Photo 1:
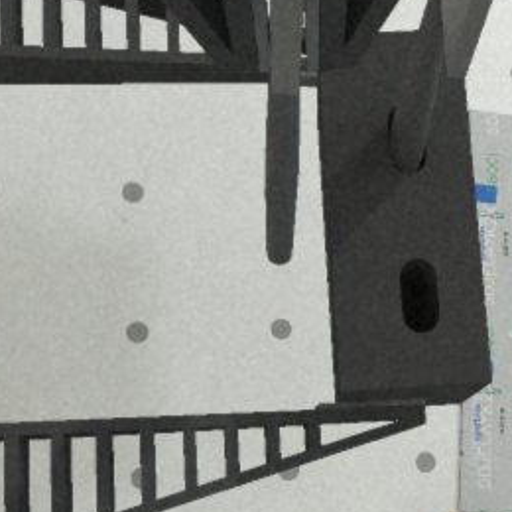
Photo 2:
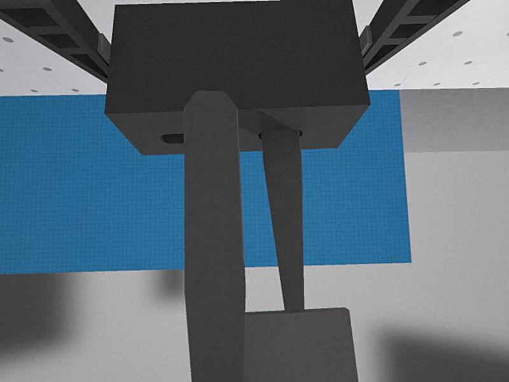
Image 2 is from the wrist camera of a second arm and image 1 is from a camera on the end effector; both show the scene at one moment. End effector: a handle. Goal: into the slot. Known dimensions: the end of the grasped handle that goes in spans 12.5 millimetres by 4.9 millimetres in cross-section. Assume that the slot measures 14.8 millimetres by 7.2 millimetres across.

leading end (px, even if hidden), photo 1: [279, 239]
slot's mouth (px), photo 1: [419, 295]
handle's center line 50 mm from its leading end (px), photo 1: [283, 126]
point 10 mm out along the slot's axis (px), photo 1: [426, 282]
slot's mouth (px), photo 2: [182, 138]
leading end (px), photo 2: [210, 94]
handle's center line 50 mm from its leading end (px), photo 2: [216, 320]
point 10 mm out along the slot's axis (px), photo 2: [182, 167]
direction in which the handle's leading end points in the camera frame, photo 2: [-0.05, -0.98, 0.21]
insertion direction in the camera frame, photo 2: [-0.04, -0.96, 0.26]
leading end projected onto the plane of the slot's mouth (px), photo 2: [210, 87]
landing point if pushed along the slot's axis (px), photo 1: [280, 242]
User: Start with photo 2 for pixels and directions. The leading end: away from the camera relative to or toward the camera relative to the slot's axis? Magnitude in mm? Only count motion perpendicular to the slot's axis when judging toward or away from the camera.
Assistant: toward, 28 mm
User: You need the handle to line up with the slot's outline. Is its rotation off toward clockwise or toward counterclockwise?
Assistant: It's off toward clockwise.
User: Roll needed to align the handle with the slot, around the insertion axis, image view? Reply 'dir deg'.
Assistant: ccw 5
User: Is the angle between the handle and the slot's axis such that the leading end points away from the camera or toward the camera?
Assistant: toward
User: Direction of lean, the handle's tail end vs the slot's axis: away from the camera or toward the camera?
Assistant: away
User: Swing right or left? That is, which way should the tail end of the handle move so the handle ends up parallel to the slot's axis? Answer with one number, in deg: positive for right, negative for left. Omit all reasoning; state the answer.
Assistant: -1
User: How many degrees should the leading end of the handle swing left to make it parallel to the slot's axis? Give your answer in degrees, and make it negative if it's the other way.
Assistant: -1
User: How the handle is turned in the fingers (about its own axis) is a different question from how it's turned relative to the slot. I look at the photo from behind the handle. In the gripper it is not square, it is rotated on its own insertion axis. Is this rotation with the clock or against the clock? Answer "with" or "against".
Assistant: with
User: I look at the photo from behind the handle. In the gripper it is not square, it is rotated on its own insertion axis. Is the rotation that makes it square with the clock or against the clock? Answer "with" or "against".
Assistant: against
